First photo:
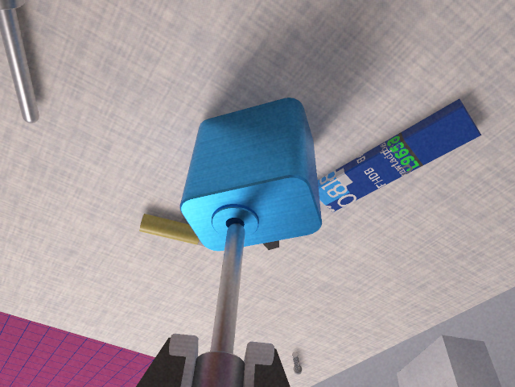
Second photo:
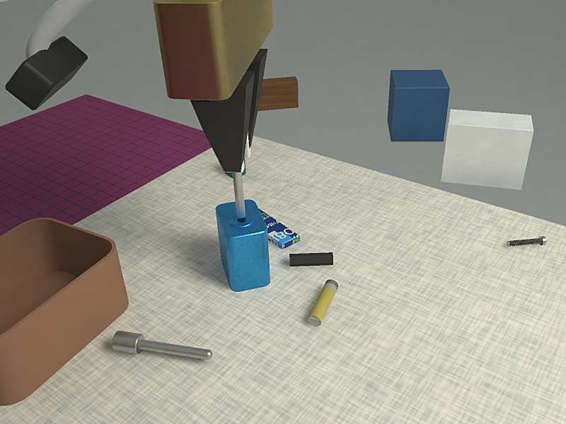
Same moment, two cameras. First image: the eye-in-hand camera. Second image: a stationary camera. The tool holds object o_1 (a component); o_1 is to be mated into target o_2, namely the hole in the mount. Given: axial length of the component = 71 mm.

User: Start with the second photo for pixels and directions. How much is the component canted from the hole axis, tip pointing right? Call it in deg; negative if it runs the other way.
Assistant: 0
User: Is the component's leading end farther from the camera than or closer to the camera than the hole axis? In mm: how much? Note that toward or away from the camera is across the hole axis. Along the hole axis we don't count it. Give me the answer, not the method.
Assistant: 0.9 mm farther
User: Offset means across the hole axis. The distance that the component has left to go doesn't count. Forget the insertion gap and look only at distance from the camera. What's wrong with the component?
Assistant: Too far from the camera.
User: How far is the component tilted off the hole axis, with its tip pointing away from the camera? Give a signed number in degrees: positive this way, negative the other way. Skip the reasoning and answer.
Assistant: +1
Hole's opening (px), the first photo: (235, 224)
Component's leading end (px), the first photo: (236, 225)
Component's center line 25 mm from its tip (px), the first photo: (230, 280)
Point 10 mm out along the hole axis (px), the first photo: (232, 244)
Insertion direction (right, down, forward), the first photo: [0.03, -0.69, 0.72]
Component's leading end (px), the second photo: (241, 218)
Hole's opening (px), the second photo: (241, 219)
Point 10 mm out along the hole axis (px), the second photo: (240, 208)
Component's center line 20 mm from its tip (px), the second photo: (239, 195)
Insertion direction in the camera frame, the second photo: [0.03, 0.84, 0.54]
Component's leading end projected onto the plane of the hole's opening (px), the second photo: (241, 219)
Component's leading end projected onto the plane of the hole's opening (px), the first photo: (237, 223)
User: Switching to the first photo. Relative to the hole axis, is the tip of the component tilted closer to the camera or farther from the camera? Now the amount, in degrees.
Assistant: 0°
